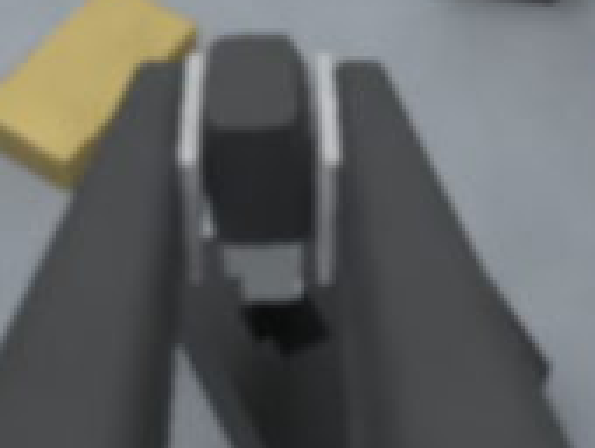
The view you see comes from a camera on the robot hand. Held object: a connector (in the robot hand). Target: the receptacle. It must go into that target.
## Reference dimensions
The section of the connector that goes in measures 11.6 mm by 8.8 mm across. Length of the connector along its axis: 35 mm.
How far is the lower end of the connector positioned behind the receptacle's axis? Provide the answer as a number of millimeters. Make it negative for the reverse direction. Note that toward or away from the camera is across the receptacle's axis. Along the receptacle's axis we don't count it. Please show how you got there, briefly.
Tip at (272, 256), receptacle at (287, 308)
Gap along the axis ≈ 12.3 mm
Pushed straight in, it lands at (270, 311)
Its miss has a component of 3.1 px toward the viewer
Scale that way ≈ 6.94 px/mm
Offset = 3.1 / 6.94 = 0.4 mm
So: -0.4

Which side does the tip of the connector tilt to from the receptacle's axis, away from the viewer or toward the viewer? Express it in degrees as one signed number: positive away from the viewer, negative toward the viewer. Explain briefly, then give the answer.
Tip at (272, 256)
30 mm back along its center line: (255, 109)
If it were straight, that would be at (280, 98)
The difference has a component of 11.4 px toward the viewer
At about 7.31 px/mm, that's 11.4 / 7.31 = 1.6 mm
Its top leans asin(1.6 / 30) = 3° that way, so its tip points away from the viewer
So: 3

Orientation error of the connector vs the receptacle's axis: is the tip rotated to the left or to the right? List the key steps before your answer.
Tip at (272, 256)
30 mm back along its center line: (255, 109)
If it were straight, that would be at (280, 98)
The difference has a component of 24.7 px to the left
At about 9.38 px/mm, that's 24.7 / 9.38 = 2.6 mm
Its top leans asin(2.6 / 30) = 5° that way, so its tip points to the right
So: Right

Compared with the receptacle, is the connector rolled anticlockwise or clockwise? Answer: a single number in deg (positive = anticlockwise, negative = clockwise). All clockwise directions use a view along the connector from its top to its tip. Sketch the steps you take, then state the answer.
Across its tip, its midline runs from (236, 258) to (308, 255)
Matched to the receptacle, that would run from (240, 272) to (304, 241)
So it's rolled about 26° clockwise
So: -26
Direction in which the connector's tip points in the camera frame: [0.06, 0.70, 0.71]
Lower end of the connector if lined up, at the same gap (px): (290, 254)
